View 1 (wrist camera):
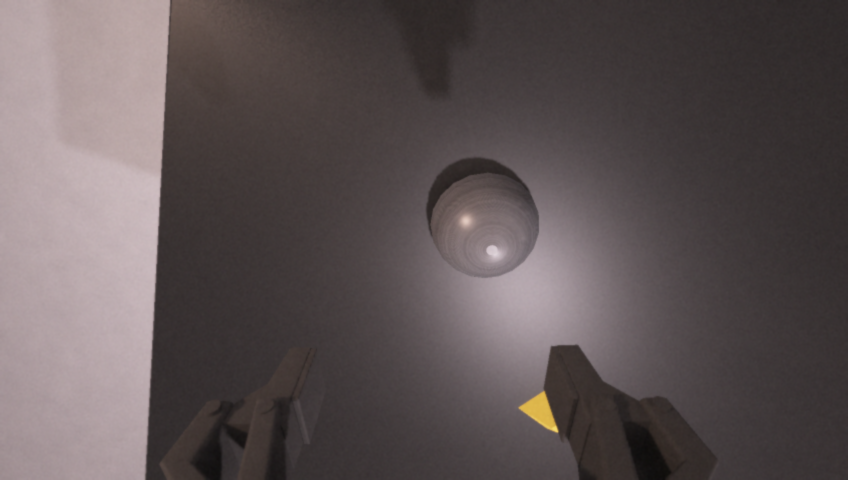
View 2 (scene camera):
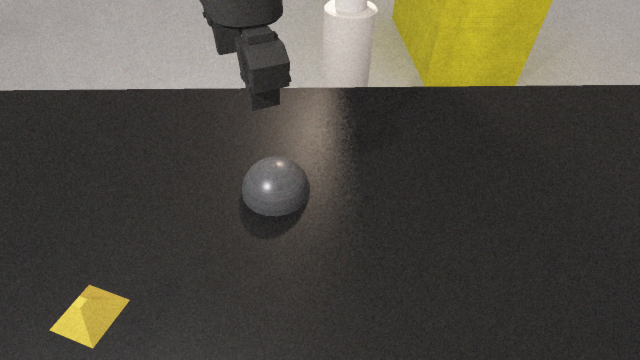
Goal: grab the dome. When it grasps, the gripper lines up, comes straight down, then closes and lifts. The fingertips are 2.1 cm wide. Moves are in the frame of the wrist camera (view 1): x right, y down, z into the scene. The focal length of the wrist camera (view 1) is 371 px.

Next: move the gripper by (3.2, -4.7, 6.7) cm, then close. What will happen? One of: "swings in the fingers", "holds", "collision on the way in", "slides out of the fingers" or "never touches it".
slides out of the fingers

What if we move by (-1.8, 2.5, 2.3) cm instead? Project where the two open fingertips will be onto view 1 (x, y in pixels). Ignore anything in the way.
(293, 410) and (484, 408)

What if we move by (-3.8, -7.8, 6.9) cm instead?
(286, 181) and (433, 178)

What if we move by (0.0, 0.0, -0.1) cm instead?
(321, 370) and (547, 368)

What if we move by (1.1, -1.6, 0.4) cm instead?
(354, 323) and (572, 320)
